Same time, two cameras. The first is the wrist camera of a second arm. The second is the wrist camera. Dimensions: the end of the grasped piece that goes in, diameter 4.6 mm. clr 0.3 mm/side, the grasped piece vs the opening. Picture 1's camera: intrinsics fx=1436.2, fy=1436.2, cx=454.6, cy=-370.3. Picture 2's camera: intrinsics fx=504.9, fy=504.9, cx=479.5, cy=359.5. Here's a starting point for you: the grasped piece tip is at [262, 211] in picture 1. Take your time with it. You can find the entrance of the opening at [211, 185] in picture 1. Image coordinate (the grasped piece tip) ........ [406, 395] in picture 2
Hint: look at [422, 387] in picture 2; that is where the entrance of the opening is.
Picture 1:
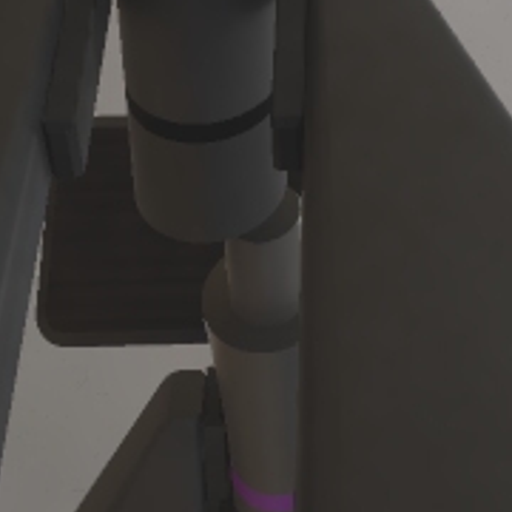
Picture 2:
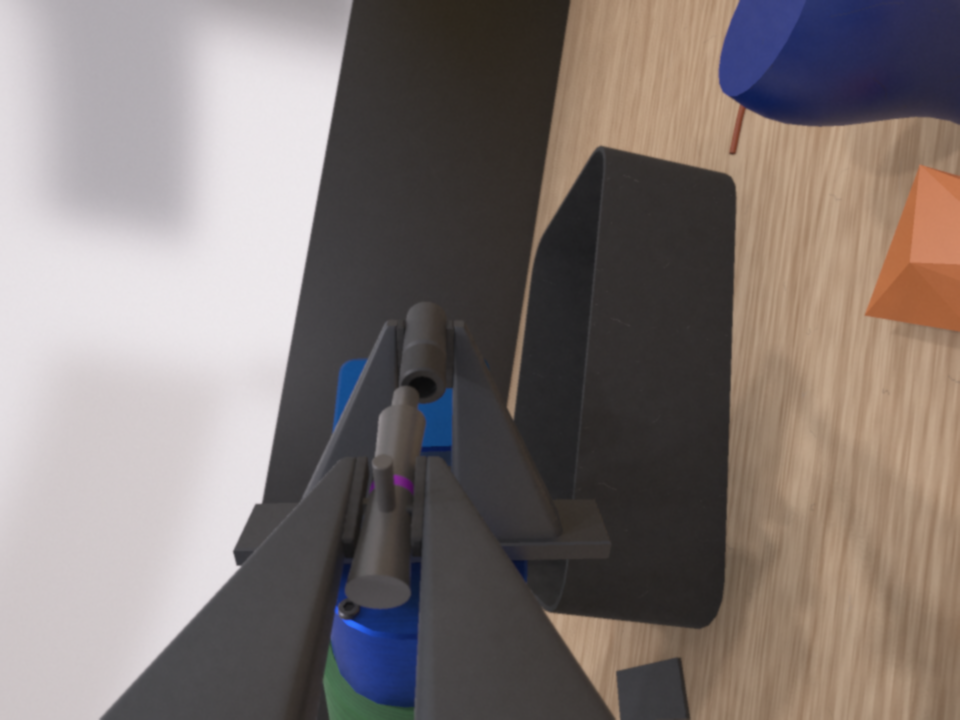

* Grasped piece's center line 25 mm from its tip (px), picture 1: [284, 482]
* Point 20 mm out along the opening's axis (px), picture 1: [225, 409]
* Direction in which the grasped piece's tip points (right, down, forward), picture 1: [0.00, -0.89, -0.45]
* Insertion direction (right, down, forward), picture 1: [0.03, -0.89, -0.45]
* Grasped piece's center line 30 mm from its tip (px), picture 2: [385, 542]
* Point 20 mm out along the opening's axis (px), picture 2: [417, 472]
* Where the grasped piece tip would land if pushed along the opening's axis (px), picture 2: [406, 391]
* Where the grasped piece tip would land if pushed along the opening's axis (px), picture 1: [261, 197]
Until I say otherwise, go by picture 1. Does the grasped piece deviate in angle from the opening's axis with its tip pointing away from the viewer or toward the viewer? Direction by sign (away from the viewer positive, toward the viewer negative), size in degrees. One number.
0
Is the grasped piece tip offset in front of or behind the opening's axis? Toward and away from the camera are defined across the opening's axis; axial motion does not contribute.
In front
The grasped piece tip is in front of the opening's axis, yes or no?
Yes
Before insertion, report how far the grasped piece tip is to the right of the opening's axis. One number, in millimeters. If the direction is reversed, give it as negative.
+2.8
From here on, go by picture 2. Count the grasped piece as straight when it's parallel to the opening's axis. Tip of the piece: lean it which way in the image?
Left
